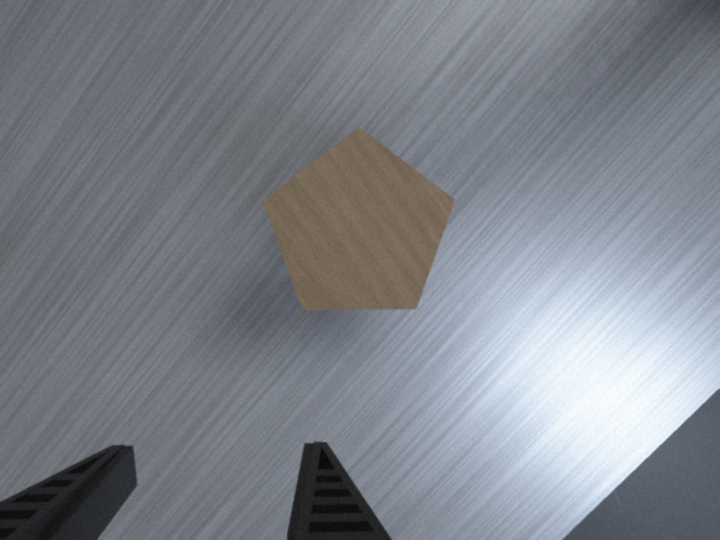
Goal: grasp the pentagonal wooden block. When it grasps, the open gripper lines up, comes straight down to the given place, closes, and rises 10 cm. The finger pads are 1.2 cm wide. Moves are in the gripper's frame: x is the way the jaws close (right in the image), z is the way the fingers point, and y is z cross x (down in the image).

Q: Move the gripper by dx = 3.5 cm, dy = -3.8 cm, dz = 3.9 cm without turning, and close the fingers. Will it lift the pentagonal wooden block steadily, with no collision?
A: Yes

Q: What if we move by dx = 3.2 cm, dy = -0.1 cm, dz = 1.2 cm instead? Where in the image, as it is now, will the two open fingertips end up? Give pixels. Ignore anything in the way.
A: (267, 434) and (418, 432)

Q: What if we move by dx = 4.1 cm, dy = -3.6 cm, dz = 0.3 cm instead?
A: (292, 329) and (463, 327)

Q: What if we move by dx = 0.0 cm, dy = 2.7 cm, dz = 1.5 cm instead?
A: (169, 513) and (312, 511)

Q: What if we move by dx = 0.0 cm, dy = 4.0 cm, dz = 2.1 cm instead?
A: (180, 535) and (315, 533)

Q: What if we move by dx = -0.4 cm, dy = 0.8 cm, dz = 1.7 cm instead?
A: (155, 452) and (300, 450)

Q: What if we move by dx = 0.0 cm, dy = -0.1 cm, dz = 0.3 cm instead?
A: (141, 456) and (306, 453)
